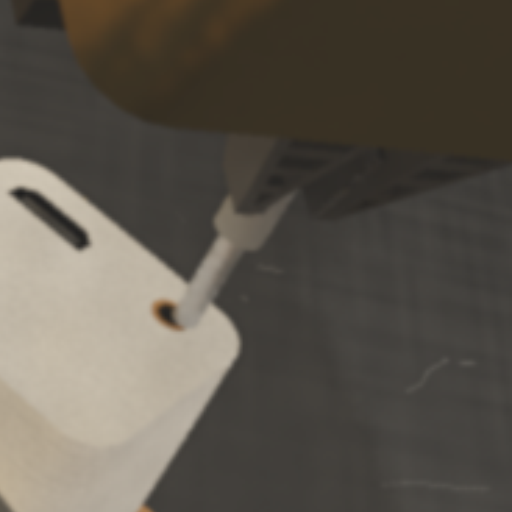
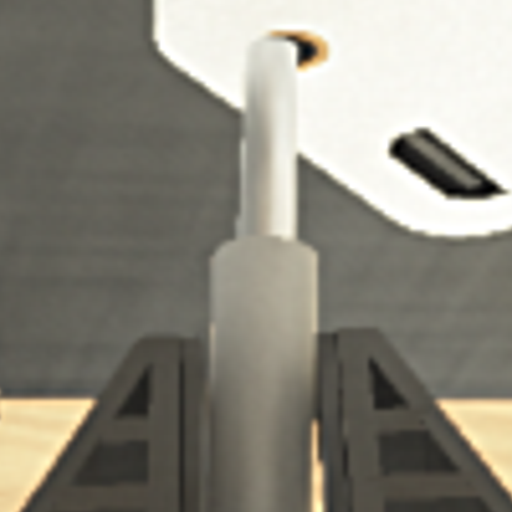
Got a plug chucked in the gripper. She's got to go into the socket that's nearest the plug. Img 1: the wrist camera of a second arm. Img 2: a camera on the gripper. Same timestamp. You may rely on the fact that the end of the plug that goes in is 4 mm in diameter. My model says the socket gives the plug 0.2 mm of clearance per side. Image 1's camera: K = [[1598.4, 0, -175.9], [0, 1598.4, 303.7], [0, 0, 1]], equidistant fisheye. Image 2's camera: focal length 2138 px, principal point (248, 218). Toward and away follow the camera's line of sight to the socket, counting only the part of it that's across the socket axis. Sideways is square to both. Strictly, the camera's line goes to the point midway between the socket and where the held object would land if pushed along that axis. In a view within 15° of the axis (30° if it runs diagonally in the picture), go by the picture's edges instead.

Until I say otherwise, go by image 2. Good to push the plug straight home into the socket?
No. Swing the plug's back end 2° right, pivoting on its leading end. Shift the plug 1 mm right and 1 mm to the far side. Then slide it straight in.
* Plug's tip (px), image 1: (182, 321)
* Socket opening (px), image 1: (171, 315)
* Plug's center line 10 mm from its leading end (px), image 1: (213, 272)
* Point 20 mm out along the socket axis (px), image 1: (228, 213)
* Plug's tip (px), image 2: (271, 44)
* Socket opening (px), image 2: (290, 51)
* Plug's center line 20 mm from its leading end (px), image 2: (265, 283)
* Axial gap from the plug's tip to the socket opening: 0 mm
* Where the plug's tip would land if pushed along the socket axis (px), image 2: (271, 42)
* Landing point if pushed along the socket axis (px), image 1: (182, 322)
